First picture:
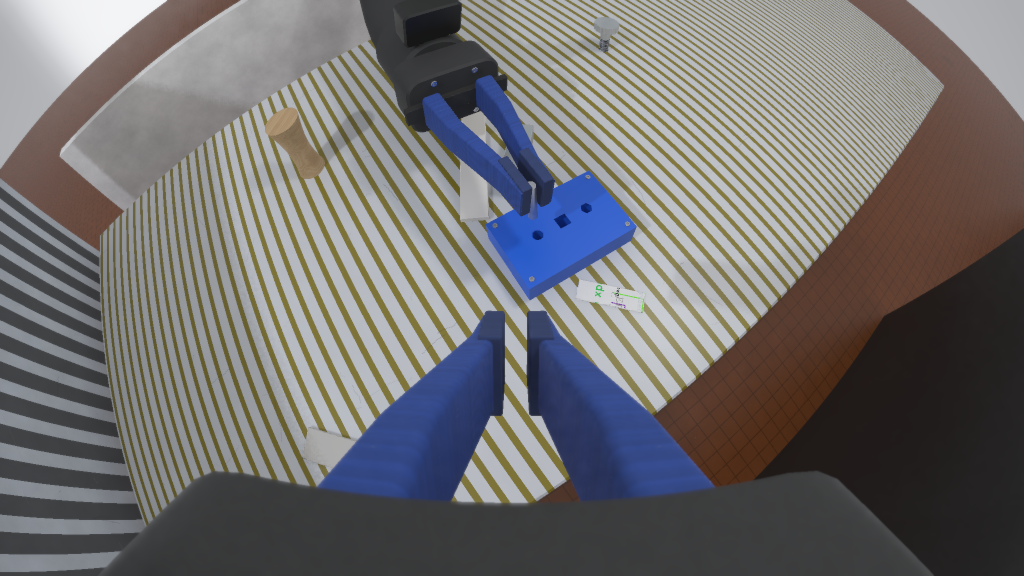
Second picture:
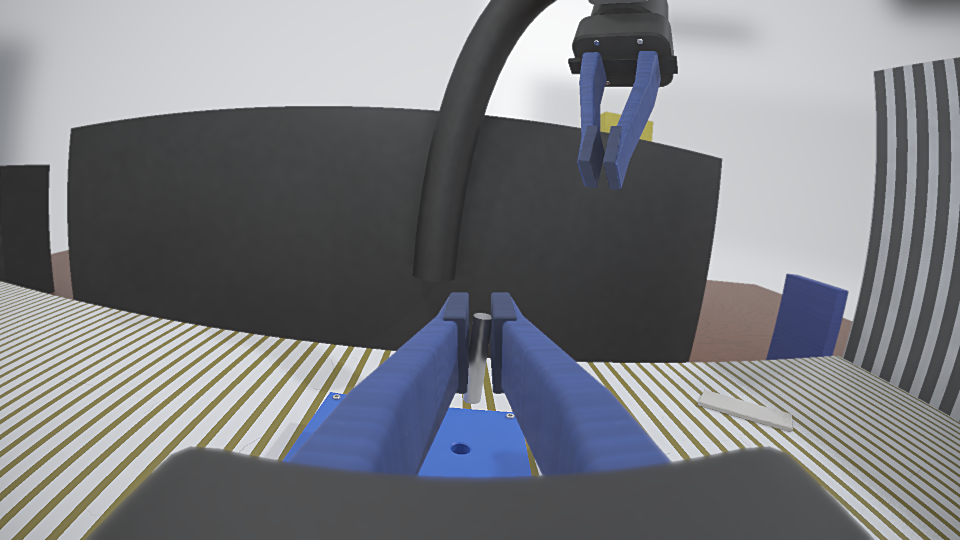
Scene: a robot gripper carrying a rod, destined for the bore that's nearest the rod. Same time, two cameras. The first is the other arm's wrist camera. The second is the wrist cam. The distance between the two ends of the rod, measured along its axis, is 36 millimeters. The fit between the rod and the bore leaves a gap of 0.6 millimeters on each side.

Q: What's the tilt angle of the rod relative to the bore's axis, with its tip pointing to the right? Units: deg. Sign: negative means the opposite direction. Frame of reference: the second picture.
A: -1.9
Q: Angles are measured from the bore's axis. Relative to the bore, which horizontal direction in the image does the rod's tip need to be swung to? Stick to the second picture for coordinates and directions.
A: Right
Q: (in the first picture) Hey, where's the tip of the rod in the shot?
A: [533, 215]
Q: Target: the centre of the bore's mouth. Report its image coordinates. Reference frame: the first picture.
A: [537, 234]
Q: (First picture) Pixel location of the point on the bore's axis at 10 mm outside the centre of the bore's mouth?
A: [537, 228]
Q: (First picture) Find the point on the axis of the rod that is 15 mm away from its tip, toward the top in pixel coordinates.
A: [532, 203]
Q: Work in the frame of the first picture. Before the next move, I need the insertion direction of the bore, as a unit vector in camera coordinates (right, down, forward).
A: [0.04, 0.38, 0.92]
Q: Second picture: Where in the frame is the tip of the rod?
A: [471, 399]
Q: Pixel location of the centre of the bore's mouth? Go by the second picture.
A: [460, 448]
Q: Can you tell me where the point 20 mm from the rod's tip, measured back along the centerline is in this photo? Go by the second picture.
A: [478, 354]
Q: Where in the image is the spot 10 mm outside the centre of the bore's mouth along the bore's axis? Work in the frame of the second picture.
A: [462, 429]
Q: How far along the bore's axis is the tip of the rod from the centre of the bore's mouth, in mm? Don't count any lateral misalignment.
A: 27 mm
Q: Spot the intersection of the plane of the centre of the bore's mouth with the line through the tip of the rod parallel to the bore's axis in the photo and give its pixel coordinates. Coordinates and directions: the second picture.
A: [466, 451]
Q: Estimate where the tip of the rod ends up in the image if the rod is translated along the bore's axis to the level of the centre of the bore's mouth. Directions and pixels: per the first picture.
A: [533, 234]
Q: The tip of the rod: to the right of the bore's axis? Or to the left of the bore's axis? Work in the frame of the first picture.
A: left
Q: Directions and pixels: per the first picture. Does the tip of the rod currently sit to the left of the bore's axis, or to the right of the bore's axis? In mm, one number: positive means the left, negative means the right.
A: 3
